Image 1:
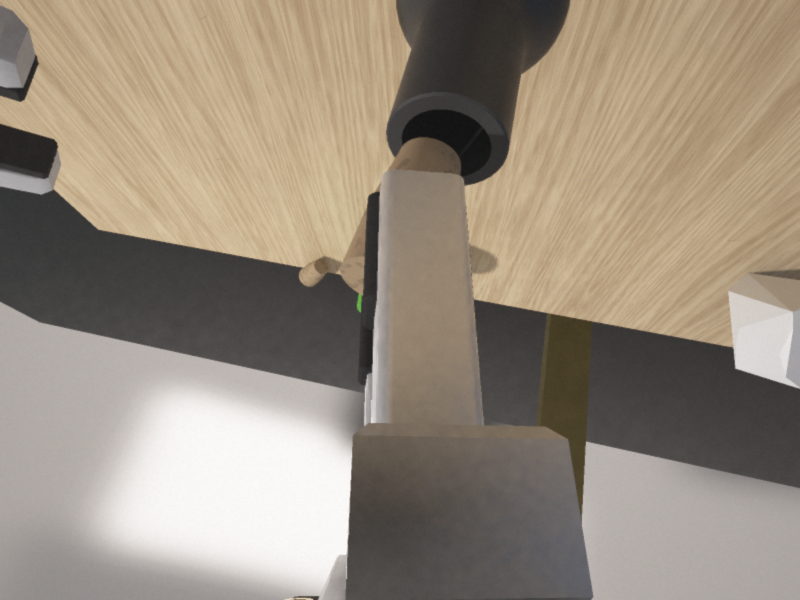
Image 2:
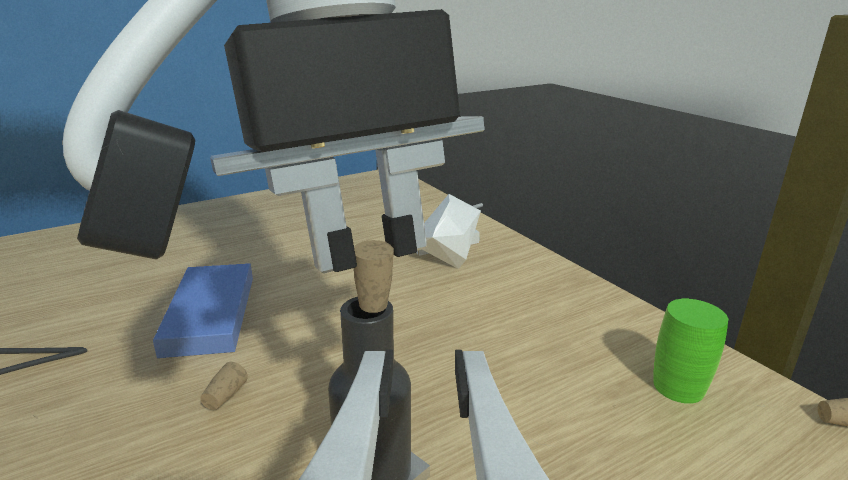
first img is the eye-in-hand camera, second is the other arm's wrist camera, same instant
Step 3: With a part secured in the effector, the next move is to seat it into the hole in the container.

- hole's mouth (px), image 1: (445, 146)
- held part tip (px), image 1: (430, 162)
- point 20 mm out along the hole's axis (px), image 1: (423, 237)
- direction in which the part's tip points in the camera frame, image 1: [0.28, -0.87, 0.41]
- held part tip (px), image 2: (373, 304)
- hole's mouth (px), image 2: (366, 308)
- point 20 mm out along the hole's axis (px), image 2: (365, 266)
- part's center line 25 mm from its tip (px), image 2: (373, 252)
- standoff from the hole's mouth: 2.4 mm
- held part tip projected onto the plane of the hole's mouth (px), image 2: (373, 309)
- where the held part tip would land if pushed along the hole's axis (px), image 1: (432, 152)

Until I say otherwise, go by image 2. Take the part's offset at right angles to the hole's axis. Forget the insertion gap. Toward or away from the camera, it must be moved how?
Away from the camera

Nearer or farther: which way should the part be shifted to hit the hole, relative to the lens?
Farther

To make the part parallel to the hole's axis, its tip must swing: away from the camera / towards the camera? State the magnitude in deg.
towards, 3°

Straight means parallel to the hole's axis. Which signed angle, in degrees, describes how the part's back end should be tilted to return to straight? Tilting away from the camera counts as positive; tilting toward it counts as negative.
+3°
